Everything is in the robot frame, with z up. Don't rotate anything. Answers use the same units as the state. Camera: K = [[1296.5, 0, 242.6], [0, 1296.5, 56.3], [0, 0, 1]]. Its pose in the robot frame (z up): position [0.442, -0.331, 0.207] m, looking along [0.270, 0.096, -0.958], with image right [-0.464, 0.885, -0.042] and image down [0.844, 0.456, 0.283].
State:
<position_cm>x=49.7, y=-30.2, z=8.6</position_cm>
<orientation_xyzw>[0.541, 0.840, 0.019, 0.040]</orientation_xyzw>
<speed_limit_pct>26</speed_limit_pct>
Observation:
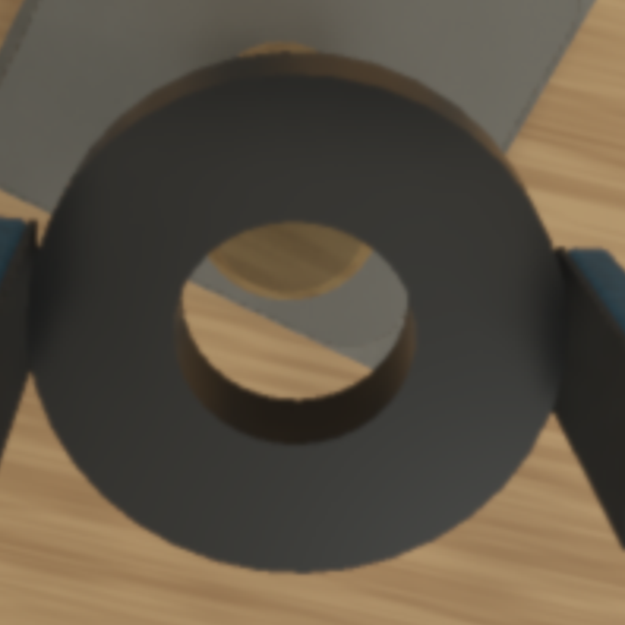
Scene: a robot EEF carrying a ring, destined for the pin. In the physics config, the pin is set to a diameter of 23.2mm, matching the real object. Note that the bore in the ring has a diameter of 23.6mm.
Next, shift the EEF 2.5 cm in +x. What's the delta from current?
x=2.5, y=0.0, z=0.0

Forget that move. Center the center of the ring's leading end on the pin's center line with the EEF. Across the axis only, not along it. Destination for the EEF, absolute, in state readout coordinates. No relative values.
x=49.7, y=-30.2, z=8.6
